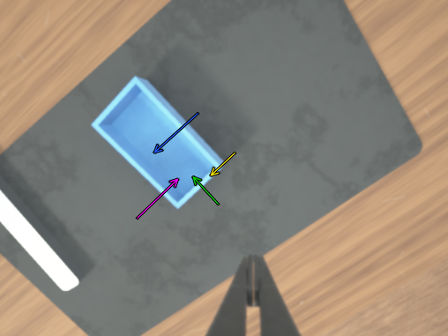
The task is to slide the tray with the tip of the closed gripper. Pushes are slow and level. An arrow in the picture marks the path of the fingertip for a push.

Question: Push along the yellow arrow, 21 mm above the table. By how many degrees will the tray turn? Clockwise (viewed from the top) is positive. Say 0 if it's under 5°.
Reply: 15
